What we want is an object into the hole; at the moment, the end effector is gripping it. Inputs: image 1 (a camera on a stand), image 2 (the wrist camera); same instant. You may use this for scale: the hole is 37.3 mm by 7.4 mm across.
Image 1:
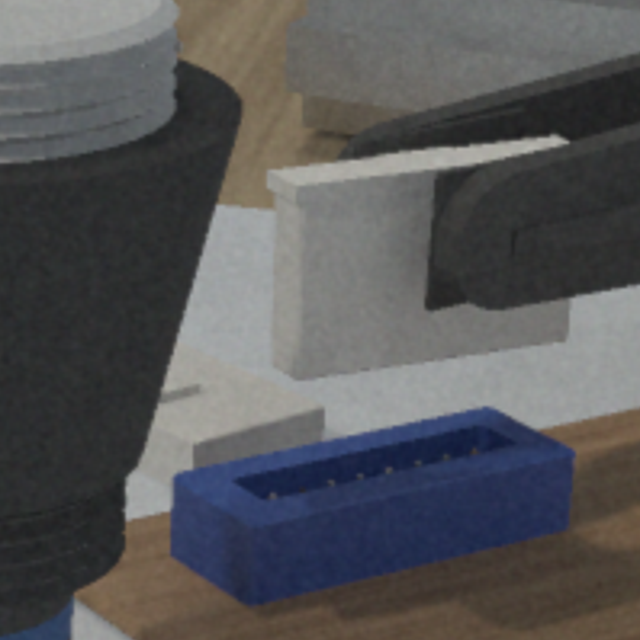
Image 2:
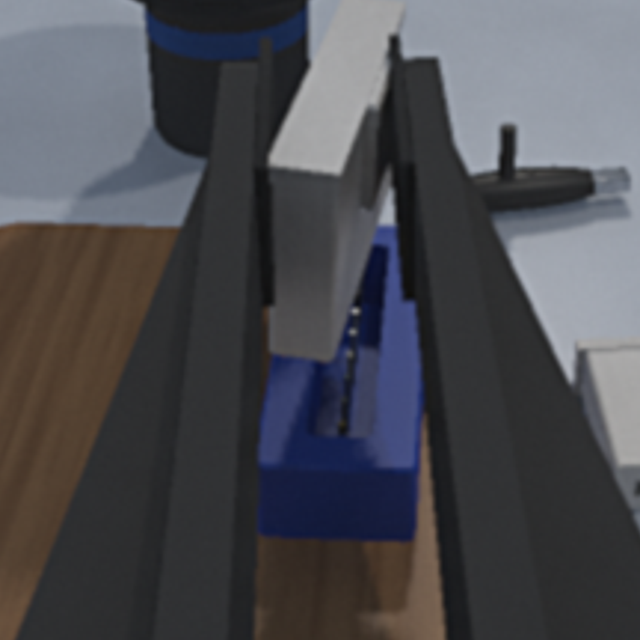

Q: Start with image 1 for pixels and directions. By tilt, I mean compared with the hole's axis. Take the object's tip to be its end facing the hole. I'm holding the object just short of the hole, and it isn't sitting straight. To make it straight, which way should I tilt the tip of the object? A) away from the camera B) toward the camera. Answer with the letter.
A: A

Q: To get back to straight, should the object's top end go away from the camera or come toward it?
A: Toward

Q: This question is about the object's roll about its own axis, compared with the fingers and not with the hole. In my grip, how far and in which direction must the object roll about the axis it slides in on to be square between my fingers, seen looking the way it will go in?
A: 12.6° counterclockwise

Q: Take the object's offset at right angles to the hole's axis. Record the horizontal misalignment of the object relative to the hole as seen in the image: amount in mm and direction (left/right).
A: 4.3 mm right

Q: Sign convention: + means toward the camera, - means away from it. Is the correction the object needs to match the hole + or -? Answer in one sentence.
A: The correction is +.

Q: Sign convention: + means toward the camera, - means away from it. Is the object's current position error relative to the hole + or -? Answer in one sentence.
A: The error is -.

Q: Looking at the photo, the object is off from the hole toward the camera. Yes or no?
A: No

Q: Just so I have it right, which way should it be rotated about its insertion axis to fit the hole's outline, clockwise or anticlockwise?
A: Anticlockwise

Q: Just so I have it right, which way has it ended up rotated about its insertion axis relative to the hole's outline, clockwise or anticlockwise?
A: Clockwise

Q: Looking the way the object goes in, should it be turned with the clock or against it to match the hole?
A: Against it
